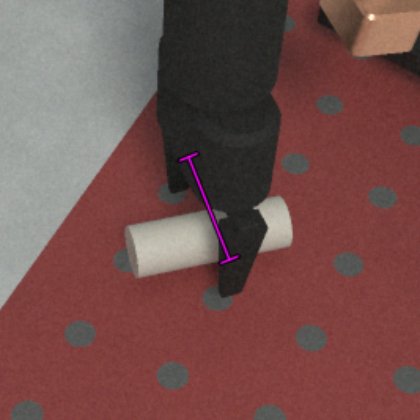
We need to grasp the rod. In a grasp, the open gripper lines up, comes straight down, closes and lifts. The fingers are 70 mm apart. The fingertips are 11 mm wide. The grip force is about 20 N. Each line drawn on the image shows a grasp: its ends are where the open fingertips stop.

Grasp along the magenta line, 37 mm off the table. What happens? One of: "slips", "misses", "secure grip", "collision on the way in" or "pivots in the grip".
misses
